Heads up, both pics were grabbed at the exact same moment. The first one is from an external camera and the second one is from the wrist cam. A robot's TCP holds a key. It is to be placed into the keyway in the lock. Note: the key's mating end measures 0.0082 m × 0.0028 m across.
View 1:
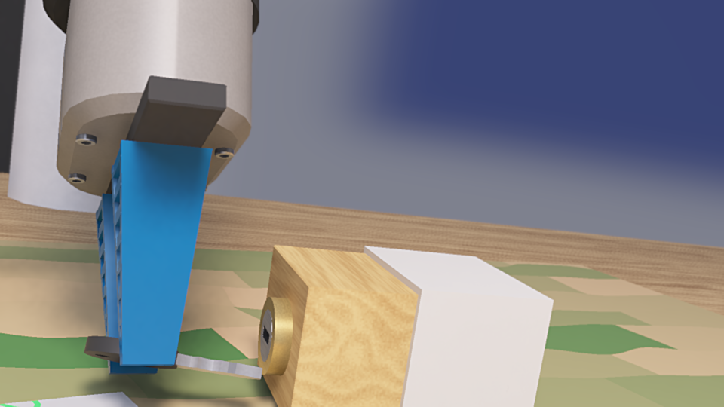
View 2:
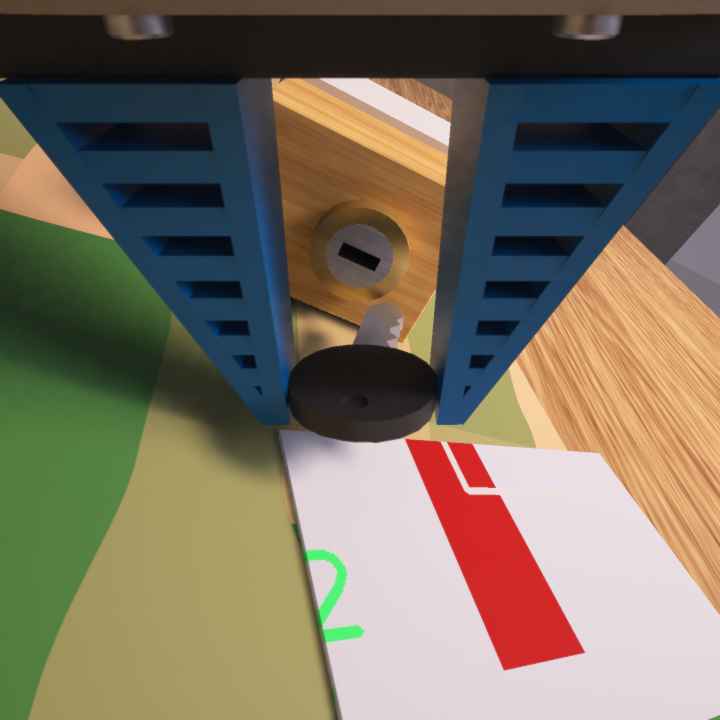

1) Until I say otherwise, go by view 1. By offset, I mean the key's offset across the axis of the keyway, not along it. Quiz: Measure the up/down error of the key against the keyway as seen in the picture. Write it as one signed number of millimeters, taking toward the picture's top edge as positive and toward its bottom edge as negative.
-10.1 mm
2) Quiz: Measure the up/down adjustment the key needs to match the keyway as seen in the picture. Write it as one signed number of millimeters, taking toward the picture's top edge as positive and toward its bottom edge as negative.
+10.1 mm
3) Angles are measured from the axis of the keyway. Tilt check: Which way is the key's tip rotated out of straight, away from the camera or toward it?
The tip is rotated 8° toward the camera.
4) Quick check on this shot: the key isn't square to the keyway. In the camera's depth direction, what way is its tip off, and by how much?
Toward the camera, 8°
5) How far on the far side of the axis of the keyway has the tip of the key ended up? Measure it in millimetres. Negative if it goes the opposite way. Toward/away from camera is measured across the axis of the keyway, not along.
-7.8
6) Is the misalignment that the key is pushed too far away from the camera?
No
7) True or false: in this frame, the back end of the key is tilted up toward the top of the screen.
True
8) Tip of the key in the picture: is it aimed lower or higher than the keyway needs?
lower
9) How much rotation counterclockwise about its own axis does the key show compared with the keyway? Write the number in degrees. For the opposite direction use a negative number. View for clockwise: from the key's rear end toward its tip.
25
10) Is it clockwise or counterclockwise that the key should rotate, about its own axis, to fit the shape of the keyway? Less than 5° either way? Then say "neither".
clockwise
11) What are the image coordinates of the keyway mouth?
(266, 335)
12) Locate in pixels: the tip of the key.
(261, 373)
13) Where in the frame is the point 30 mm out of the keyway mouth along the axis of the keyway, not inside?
(154, 328)
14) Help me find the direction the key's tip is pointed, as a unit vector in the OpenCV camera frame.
[0.97, 0.19, 0.14]
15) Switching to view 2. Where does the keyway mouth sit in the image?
(359, 257)
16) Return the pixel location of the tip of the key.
(389, 308)
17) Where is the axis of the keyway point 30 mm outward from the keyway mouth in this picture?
(349, 334)
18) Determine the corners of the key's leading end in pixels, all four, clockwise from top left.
(384, 302), (395, 303), (394, 315), (383, 314)
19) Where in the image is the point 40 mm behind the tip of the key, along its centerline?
(355, 410)
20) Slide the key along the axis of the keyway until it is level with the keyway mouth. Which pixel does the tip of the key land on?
(389, 303)
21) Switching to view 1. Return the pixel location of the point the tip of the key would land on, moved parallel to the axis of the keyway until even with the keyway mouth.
(269, 374)
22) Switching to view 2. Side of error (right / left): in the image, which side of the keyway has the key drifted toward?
Right
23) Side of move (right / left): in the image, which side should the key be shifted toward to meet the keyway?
Left
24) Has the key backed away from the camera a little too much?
Yes
